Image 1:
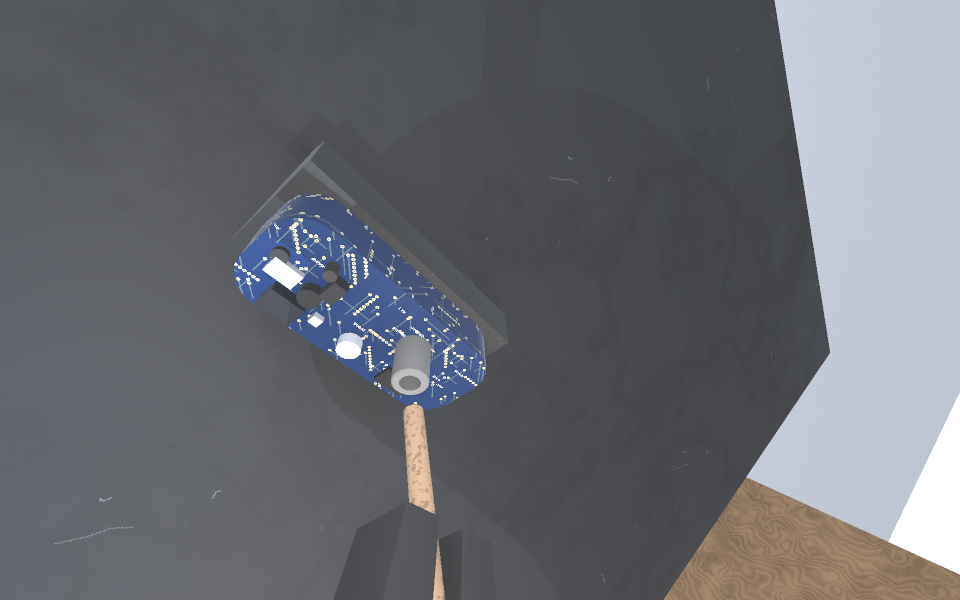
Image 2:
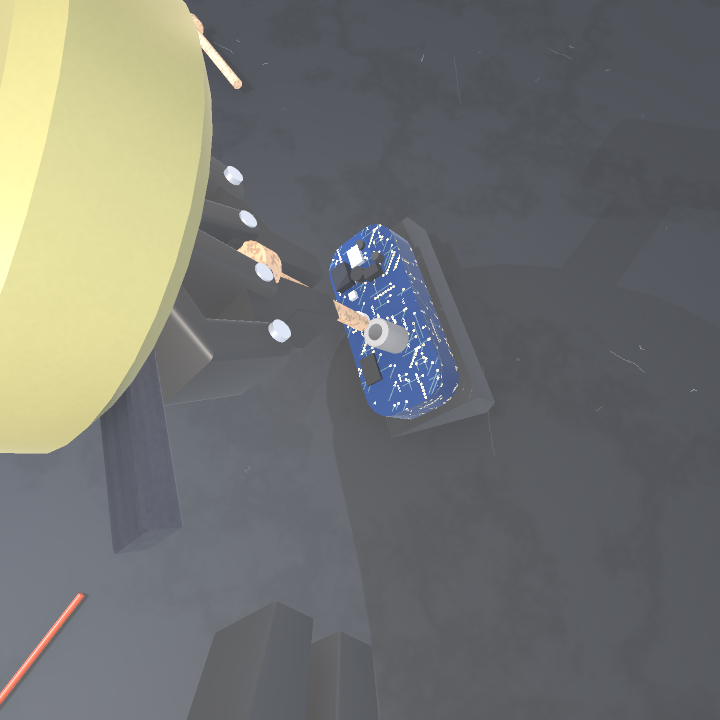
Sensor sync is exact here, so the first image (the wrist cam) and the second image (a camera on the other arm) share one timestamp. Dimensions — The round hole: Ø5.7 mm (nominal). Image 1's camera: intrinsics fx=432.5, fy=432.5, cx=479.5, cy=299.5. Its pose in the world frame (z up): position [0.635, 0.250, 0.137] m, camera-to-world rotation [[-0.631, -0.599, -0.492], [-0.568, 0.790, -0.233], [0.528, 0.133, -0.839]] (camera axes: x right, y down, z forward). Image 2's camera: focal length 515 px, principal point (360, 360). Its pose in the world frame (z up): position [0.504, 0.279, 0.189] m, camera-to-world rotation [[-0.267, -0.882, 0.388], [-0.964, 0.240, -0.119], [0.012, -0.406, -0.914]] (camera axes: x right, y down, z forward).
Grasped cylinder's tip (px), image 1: (413, 411)
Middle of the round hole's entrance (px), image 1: (409, 383)
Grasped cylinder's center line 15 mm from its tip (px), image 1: (418, 465)
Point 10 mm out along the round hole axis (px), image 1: (406, 414)
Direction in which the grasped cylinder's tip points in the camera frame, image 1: [-0.19, -0.56, 0.81]
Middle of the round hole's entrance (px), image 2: (375, 332)
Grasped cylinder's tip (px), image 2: (362, 323)
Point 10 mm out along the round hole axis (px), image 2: (357, 325)
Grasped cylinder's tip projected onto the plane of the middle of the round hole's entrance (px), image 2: (379, 330)
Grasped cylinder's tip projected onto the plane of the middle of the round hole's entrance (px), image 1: (416, 380)
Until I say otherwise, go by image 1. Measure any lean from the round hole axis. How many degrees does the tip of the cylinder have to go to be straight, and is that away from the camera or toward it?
3.7°, toward the camera
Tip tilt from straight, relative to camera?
3.7° away from the camera.
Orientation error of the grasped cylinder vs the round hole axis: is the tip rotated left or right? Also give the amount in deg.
7.6° left
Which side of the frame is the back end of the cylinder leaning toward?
Right
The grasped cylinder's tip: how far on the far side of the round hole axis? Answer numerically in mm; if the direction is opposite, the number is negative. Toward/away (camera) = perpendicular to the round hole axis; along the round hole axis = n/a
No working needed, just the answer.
-1
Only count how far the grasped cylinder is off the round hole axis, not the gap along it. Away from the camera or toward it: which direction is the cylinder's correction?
Away from the camera.
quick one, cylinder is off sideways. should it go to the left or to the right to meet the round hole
to the left
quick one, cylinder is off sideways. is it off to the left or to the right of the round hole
to the right
